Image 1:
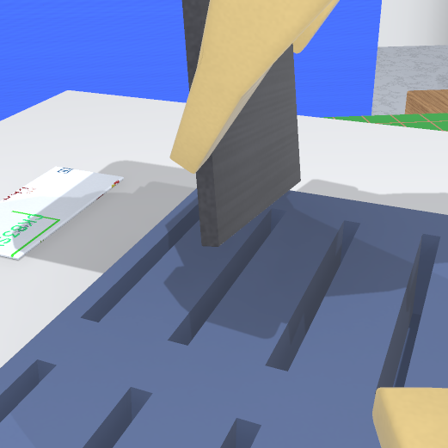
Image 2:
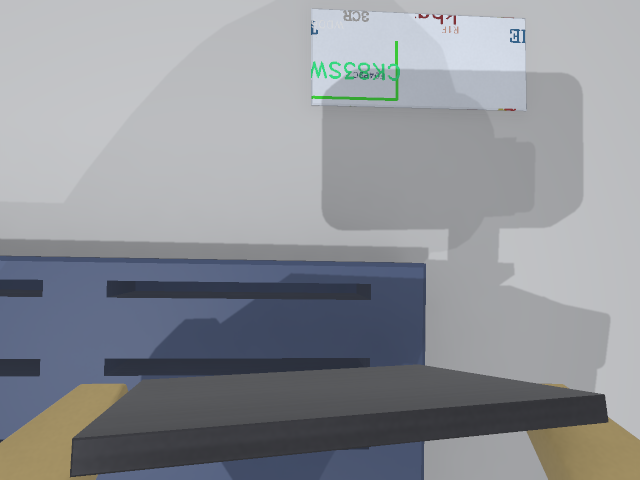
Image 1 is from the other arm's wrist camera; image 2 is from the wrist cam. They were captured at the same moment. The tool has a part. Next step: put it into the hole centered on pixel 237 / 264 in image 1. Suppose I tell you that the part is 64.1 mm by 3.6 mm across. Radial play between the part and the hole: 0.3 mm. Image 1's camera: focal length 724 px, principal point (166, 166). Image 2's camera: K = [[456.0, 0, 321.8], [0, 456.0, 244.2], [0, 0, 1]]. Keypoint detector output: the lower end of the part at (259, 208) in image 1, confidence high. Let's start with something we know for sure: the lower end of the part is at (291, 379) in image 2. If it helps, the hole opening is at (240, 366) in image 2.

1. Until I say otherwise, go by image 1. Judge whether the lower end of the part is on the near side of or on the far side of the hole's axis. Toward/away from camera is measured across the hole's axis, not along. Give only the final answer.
far side

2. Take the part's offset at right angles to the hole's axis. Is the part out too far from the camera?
Yes

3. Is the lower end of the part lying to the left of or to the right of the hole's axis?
right

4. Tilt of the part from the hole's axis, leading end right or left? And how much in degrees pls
right, 6°

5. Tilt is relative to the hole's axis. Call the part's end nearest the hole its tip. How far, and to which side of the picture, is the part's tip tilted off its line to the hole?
6° to the right

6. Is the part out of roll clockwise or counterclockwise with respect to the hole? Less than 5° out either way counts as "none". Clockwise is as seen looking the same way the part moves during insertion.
none

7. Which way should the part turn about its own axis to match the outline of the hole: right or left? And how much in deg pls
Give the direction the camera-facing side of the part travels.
left, 1°

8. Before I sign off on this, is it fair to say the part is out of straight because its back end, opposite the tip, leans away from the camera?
Yes
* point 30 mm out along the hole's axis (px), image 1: (240, 135)
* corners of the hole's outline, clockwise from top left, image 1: (271, 208), (287, 210), (187, 345), (167, 340)
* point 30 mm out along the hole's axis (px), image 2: (226, 406)
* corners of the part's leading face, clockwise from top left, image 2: (142, 379), (418, 364), (419, 379), (142, 397)
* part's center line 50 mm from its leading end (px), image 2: (365, 420)
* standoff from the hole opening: 9 mm
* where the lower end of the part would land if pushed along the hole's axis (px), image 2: (290, 370)
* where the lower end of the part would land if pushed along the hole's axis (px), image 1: (258, 242)
